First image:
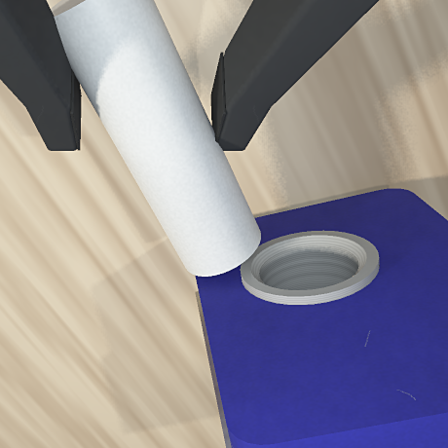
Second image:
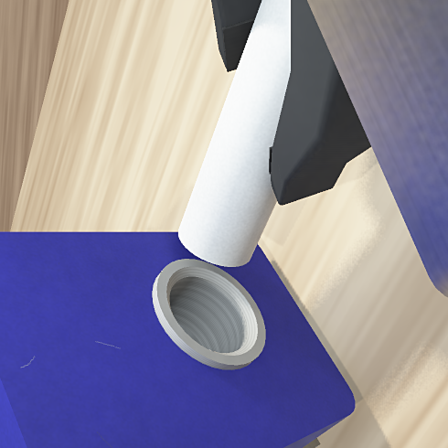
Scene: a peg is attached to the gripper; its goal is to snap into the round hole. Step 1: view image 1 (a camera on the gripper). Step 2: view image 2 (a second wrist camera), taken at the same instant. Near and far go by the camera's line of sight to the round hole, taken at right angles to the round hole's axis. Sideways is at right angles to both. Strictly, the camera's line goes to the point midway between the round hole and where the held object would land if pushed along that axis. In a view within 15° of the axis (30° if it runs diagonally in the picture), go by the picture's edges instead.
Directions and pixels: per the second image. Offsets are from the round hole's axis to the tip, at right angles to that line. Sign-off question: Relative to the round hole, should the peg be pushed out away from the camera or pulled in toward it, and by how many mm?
In toward the camera, 19 mm

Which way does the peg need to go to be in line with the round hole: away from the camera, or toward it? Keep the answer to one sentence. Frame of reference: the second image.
It needs to go toward the camera.

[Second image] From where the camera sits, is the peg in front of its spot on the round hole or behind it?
behind

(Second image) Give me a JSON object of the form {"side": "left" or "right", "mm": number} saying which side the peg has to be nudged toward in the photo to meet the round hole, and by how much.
{"side": "right", "mm": 12}

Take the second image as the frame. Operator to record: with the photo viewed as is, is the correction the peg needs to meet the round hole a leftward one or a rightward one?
Rightward

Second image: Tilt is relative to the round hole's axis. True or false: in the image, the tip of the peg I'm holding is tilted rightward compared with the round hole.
True

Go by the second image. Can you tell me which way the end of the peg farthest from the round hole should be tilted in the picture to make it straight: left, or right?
Right
